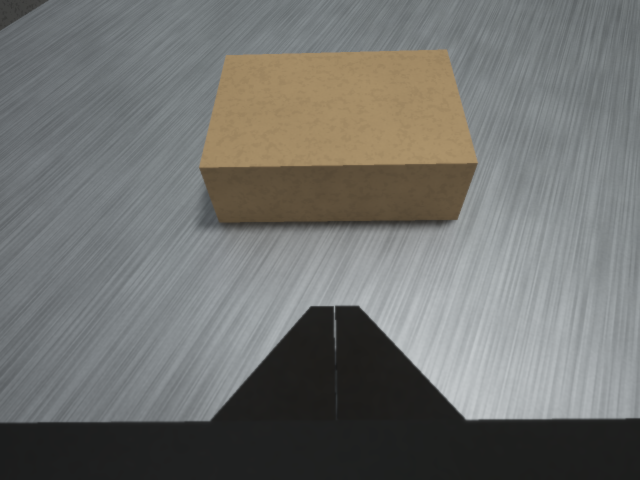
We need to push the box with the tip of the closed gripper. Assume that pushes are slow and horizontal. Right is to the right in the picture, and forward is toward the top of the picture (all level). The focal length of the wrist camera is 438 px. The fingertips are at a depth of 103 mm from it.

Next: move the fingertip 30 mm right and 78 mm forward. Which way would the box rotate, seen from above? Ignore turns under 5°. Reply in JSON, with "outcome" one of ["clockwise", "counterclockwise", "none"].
{"outcome": "counterclockwise"}

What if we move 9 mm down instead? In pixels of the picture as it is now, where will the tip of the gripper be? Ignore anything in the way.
[335, 339]
